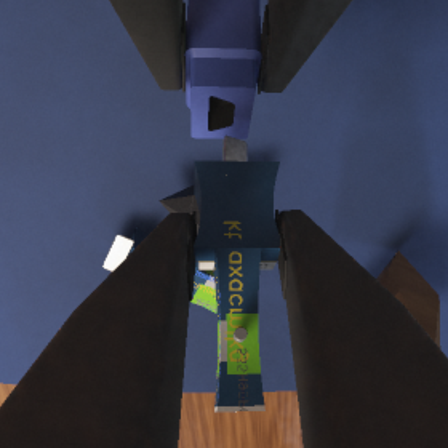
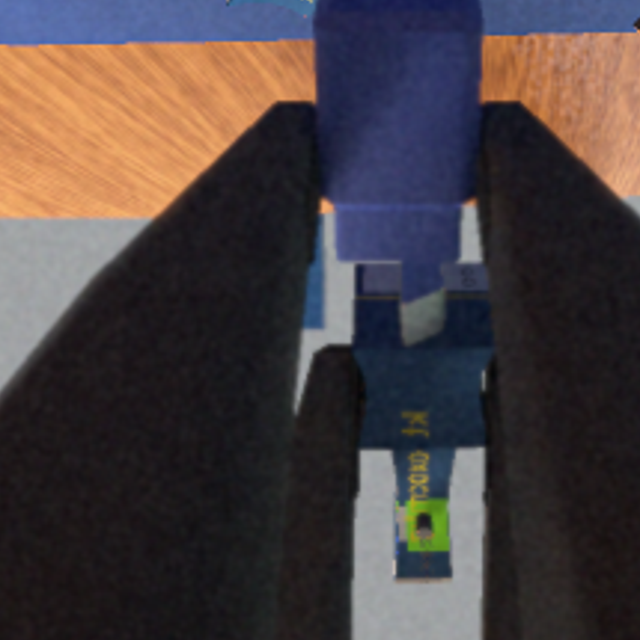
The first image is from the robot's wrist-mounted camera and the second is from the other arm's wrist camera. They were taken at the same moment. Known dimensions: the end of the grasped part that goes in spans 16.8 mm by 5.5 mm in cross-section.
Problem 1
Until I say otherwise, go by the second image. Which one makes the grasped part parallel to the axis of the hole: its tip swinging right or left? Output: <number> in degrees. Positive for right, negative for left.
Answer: 1
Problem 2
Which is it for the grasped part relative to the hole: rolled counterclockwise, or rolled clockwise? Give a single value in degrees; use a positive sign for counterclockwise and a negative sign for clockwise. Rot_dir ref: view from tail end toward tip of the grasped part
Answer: 0
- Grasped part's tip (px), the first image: (234, 151)
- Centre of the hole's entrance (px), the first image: (221, 114)
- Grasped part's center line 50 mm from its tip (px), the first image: (237, 375)
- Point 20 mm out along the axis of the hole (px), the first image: (220, 194)
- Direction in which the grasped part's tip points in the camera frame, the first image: [-0.01, -0.92, 0.40]
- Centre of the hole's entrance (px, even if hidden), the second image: (398, 199)
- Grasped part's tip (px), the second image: (421, 265)
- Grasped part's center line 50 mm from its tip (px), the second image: (422, 511)
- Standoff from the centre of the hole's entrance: 9.9 mm
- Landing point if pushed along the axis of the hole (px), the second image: (422, 203)
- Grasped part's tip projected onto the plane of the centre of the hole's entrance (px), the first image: (234, 113)
